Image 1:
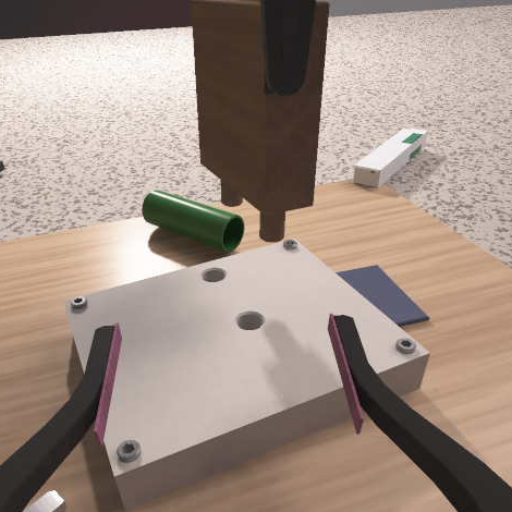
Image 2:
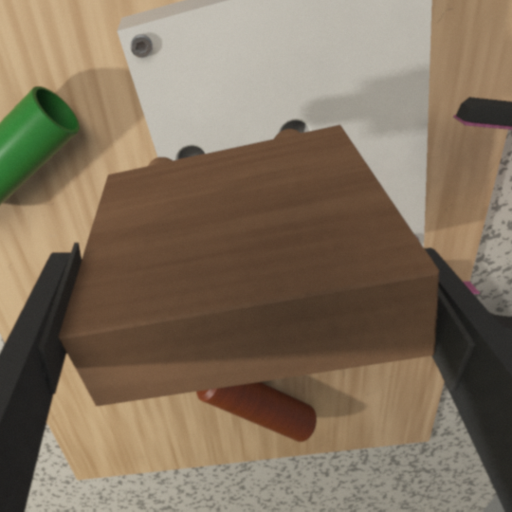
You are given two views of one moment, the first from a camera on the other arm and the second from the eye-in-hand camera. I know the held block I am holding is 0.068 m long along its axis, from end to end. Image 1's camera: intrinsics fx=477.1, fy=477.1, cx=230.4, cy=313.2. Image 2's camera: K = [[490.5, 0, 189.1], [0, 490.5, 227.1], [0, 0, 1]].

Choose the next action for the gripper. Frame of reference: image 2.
Swing the held block's back end 2.2° farther from the camera, pivoting on its tip. Move the held block 0.0060 m right and 0.0125 m farther from the camera. Then push it straight in.

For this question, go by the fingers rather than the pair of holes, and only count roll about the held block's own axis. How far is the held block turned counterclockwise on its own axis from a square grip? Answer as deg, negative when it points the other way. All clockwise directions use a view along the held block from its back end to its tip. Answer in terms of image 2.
12.4
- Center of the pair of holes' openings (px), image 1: (230, 296)
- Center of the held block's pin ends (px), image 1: (250, 219)
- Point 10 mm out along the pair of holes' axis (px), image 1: (229, 274)
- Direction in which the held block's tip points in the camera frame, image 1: [0.02, 0.82, 0.58]
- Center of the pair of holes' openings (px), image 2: (242, 147)
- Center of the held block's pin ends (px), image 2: (224, 156)
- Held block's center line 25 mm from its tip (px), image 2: (230, 204)
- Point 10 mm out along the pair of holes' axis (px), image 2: (246, 161)
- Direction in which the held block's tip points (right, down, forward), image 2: [0.00, -0.55, 0.83]
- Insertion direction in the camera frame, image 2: [-0.04, -0.57, 0.82]
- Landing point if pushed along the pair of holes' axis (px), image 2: (216, 117)
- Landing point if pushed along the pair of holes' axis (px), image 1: (251, 279)
